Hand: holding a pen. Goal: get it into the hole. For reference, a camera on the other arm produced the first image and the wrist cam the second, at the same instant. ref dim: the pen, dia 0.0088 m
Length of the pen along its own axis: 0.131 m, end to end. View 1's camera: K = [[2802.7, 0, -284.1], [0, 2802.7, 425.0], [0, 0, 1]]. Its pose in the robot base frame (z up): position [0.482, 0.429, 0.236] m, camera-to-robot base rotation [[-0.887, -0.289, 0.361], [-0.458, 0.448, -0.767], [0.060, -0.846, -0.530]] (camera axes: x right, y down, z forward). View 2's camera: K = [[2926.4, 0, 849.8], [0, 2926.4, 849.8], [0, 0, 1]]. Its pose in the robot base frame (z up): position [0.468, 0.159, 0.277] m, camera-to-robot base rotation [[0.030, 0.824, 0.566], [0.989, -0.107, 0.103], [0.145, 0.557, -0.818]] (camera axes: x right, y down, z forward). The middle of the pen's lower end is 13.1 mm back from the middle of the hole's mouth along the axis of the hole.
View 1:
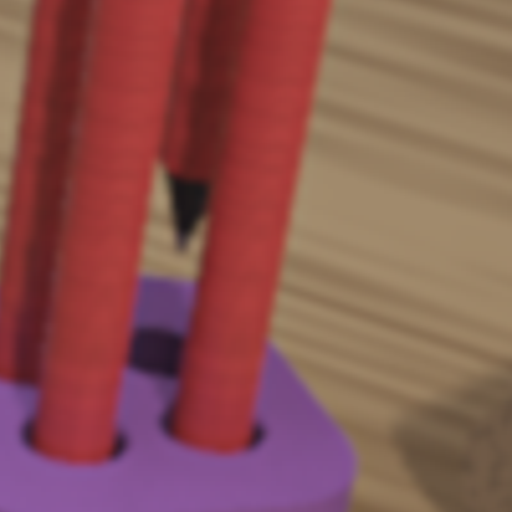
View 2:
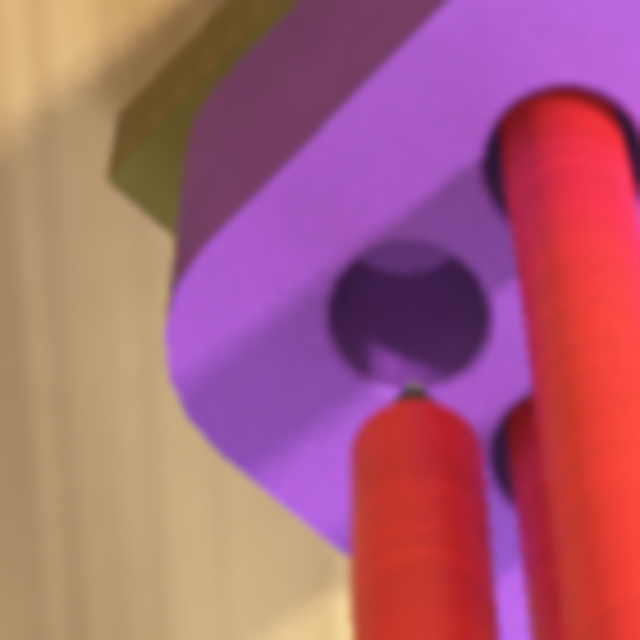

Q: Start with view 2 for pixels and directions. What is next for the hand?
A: It's lined up and straight, so slide it straight in.
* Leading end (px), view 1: (181, 252)
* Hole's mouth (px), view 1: (158, 349)
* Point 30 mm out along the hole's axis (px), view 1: (197, 115)
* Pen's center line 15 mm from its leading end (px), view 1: (201, 132)
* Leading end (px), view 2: (413, 386)
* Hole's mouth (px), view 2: (409, 319)
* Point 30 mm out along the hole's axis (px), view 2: (419, 508)
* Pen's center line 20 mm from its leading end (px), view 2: (419, 520)
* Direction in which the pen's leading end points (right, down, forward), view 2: [-0.14, -0.56, 0.82]
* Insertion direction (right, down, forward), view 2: [-0.15, -0.56, 0.82]
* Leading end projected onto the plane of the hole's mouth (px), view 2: (408, 310)
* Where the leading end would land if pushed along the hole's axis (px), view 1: (164, 351)
